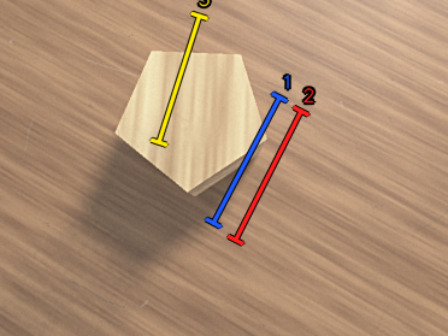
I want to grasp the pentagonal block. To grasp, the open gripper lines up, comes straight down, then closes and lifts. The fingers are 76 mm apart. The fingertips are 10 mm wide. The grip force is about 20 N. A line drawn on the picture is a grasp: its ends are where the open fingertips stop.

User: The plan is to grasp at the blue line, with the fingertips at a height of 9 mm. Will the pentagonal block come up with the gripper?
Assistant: No
